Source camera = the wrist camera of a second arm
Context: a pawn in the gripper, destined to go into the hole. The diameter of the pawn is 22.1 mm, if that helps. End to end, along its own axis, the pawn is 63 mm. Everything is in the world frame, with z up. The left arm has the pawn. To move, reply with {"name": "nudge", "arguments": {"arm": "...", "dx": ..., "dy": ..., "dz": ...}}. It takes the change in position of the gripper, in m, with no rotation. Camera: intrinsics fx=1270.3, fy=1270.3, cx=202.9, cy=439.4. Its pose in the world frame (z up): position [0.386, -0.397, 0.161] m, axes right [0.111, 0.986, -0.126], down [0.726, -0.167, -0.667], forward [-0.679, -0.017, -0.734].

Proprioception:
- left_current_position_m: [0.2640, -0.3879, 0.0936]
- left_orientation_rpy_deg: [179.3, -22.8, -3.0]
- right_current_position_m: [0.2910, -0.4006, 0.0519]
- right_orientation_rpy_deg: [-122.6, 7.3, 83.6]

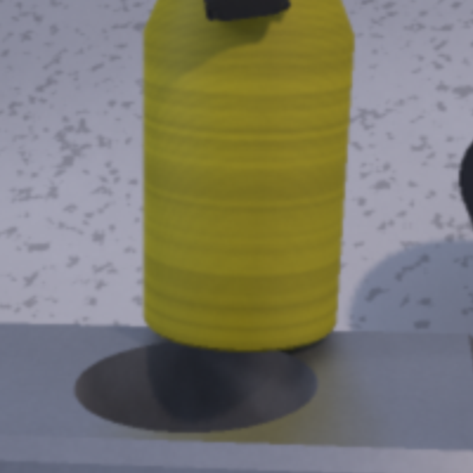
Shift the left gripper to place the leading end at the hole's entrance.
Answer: {"name": "nudge", "arguments": {"arm": "left", "dx": 0.0142, "dy": -0.0059, "dz": 0.0055}}

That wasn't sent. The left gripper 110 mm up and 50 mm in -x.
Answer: {"name": "nudge", "arguments": {"arm": "left", "dx": -0.0500, "dy": 0.0000, "dz": 0.1100}}
